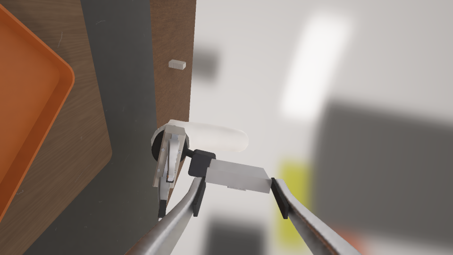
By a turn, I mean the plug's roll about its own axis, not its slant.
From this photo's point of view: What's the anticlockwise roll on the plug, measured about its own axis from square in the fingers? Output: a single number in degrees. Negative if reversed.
-10.2
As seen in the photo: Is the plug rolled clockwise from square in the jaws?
yes
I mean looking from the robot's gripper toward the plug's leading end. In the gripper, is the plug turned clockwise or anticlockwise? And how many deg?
clockwise, 10.2°
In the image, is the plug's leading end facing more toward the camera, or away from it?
away
